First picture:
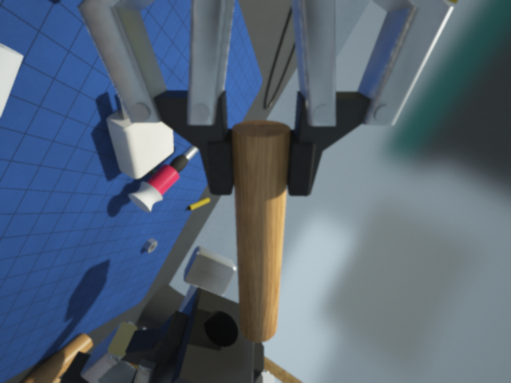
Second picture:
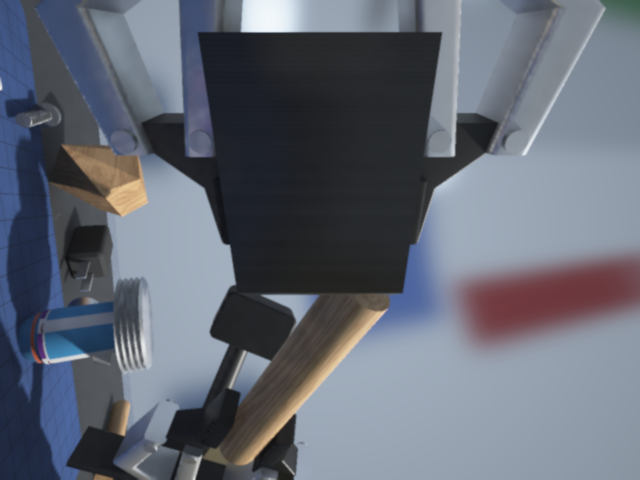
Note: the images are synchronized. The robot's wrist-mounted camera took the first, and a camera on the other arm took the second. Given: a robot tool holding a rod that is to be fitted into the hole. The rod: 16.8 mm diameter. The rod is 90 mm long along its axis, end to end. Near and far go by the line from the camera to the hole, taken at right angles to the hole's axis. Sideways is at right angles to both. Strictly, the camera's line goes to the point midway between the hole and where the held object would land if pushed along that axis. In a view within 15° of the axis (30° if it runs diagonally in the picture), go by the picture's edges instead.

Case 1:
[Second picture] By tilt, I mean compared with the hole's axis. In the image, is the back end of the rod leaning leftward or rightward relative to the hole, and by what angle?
Leftward, 29°
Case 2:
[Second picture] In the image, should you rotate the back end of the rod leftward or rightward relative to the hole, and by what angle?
Rightward, 29°
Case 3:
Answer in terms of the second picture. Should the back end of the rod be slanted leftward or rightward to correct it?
It should be slanted rightward.
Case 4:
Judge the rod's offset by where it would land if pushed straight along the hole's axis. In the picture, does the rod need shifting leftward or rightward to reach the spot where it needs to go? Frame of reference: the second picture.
It needs shifting leftward.
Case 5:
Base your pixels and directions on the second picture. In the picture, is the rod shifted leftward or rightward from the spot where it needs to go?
It's shifted rightward.
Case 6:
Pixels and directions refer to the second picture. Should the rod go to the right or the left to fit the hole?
It should go to the left.
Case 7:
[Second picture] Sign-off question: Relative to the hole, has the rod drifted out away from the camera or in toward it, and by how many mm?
Out away from the camera, 1 mm
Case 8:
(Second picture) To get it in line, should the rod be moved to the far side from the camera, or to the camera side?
To the camera side, 1 mm.
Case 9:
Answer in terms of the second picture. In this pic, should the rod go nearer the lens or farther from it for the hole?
Nearer
